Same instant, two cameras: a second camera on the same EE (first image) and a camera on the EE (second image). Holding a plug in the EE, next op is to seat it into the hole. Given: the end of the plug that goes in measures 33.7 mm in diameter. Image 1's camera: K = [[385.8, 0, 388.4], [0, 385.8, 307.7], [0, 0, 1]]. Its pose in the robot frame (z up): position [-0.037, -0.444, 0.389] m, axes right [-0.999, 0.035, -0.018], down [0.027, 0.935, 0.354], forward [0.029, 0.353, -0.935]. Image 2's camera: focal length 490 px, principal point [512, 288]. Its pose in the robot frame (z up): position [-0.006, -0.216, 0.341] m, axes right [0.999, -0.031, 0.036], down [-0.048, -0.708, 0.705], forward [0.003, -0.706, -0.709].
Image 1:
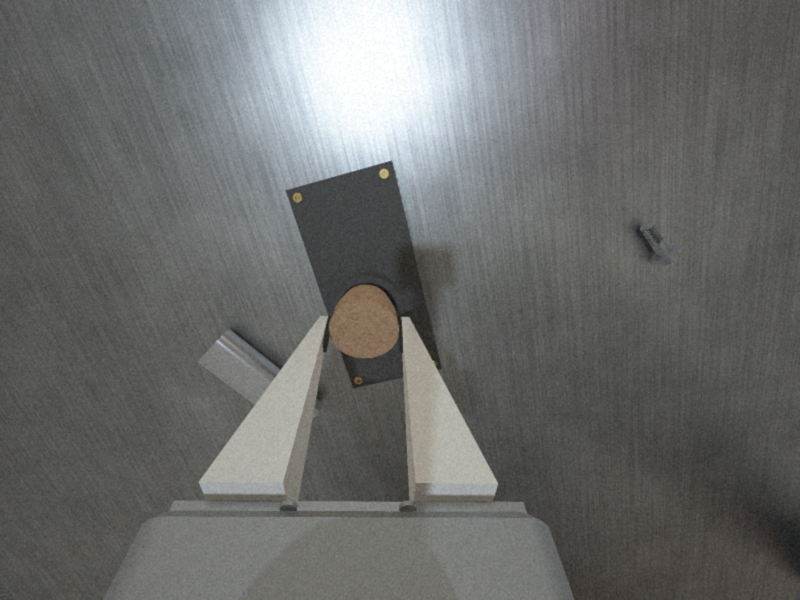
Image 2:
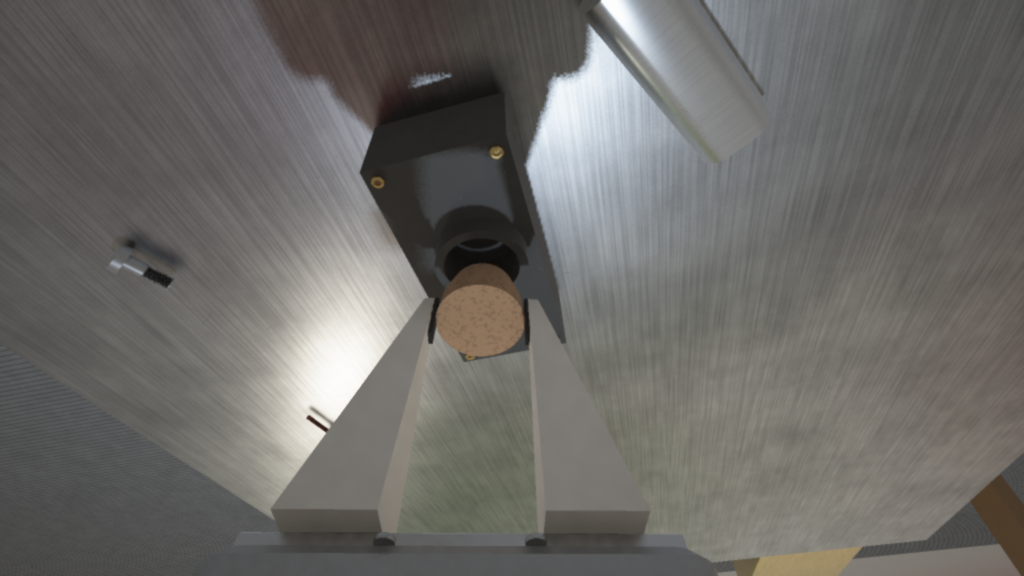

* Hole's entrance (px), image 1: [367, 310]
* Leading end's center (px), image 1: [365, 305]
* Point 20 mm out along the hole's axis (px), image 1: [364, 324]
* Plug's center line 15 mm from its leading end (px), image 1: [364, 320]
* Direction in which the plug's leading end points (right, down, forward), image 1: [-0.01, -0.54, 0.84]
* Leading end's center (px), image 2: [482, 289]
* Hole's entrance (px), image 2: [481, 268]
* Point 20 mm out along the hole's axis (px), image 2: [481, 300]
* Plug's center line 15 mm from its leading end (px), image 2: [481, 309]
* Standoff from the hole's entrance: 8 mm
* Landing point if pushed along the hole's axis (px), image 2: [483, 277]
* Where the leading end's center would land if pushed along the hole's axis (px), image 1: [366, 300]

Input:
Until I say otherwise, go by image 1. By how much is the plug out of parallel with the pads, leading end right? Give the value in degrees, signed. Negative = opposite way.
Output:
0

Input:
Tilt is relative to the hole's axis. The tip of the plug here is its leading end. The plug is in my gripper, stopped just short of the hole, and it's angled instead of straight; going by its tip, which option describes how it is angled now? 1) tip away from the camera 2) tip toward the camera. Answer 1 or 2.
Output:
2

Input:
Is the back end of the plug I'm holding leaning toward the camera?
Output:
No.

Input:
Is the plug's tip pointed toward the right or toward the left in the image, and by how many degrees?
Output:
Toward the left, 4°

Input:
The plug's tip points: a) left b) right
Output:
a

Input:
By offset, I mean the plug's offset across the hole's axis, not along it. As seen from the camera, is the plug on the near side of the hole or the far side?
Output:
near

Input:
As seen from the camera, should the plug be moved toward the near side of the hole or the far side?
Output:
far

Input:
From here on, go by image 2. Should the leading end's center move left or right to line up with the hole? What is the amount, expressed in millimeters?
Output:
1 mm left

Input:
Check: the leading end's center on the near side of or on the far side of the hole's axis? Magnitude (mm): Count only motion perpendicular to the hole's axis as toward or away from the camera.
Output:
6 mm to the far side
